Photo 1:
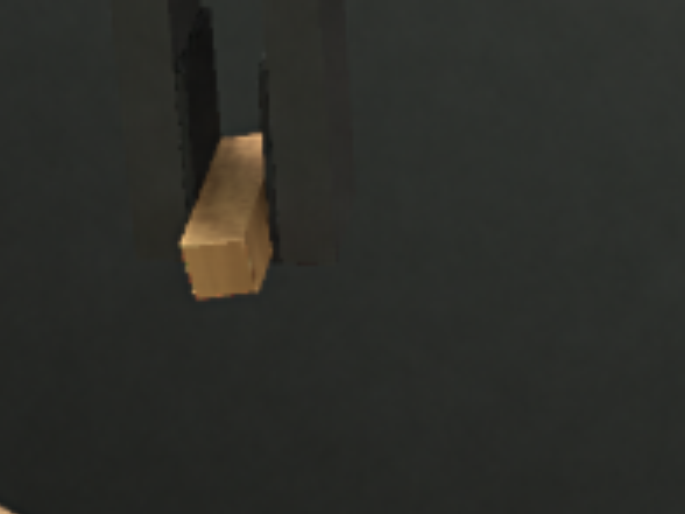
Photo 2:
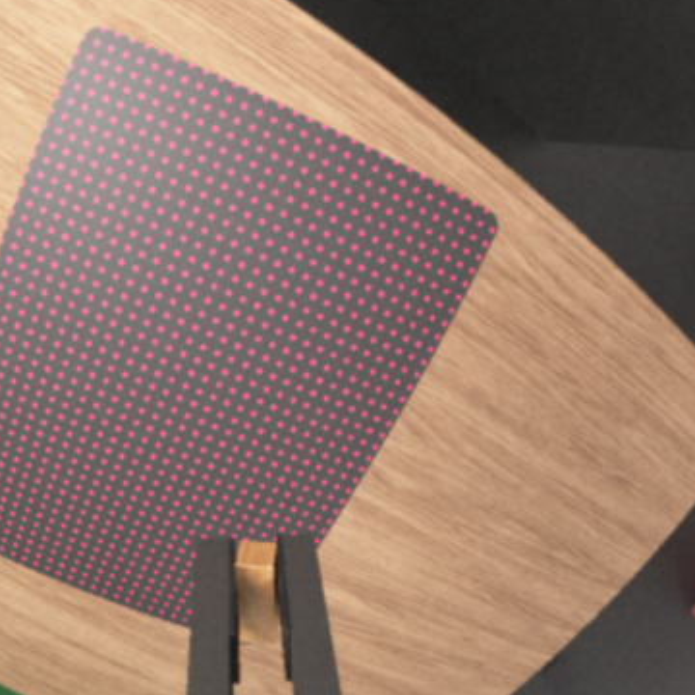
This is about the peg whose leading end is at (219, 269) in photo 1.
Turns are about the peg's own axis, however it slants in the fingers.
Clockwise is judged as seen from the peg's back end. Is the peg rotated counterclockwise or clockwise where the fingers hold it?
Clockwise
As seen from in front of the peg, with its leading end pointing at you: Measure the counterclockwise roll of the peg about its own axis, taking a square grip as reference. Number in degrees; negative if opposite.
10.4
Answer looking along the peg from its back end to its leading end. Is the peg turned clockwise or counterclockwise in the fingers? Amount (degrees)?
Clockwise, 10.4°
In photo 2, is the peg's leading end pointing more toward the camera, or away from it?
Away
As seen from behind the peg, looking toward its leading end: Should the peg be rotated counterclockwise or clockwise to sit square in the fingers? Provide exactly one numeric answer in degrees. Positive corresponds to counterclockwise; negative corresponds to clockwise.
10.4
